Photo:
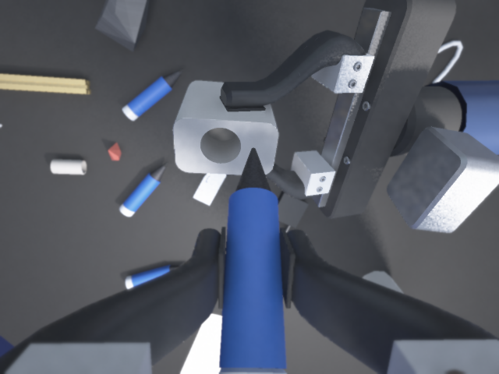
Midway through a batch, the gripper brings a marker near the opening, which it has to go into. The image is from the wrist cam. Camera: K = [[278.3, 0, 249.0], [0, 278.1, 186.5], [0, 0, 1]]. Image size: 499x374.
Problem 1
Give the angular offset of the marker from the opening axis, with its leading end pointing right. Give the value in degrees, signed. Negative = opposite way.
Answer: 3
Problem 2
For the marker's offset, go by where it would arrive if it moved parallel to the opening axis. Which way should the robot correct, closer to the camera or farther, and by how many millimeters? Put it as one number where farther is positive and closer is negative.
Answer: +5 mm
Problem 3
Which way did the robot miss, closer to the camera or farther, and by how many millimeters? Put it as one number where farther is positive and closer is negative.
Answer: -5 mm
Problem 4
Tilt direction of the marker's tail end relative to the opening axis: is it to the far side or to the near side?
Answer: far side
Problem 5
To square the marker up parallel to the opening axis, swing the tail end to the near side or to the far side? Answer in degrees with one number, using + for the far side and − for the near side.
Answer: -18
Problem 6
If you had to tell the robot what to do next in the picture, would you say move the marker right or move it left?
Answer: I'd say move it left.
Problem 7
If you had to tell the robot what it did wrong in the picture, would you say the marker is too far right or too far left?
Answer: I'd say it's too far right.
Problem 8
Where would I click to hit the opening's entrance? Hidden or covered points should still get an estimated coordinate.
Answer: (220, 146)
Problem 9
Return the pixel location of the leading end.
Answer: (253, 149)
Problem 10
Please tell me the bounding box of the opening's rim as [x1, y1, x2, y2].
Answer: [200, 127, 241, 163]
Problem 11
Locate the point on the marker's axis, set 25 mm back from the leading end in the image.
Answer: (253, 198)
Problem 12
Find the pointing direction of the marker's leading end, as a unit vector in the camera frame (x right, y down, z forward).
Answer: [0.01, -0.83, 0.56]
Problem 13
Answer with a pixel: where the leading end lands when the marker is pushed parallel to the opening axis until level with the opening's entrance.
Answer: (252, 136)
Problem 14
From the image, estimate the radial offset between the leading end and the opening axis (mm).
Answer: 15
